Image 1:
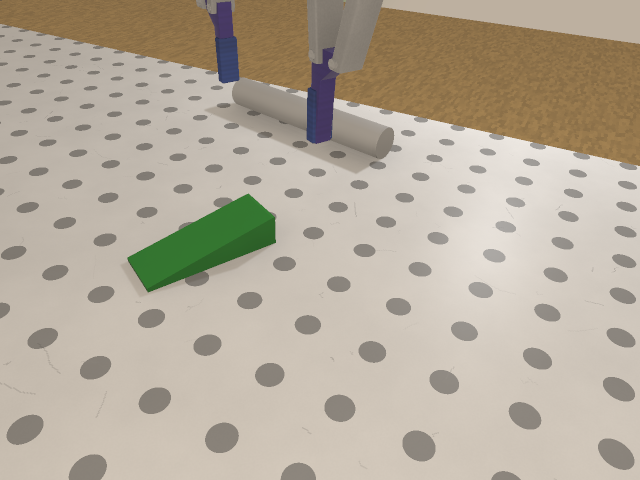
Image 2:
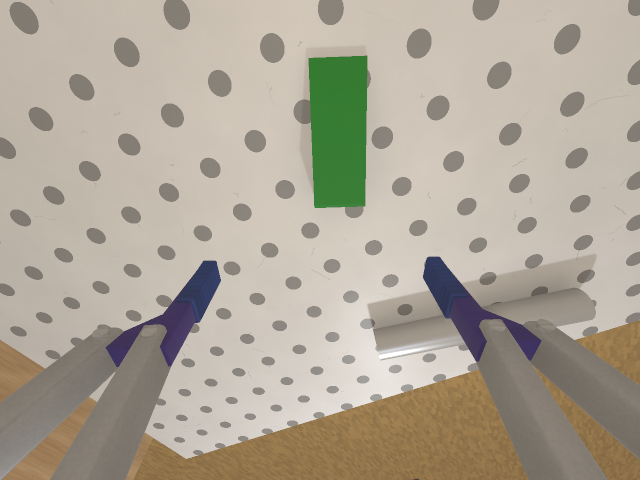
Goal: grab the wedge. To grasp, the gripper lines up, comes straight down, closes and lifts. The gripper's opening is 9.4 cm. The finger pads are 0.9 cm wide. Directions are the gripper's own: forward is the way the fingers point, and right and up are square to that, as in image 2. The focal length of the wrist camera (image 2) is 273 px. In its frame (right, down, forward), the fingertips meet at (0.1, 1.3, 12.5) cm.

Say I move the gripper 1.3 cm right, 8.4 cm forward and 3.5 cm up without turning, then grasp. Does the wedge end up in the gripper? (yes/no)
yes
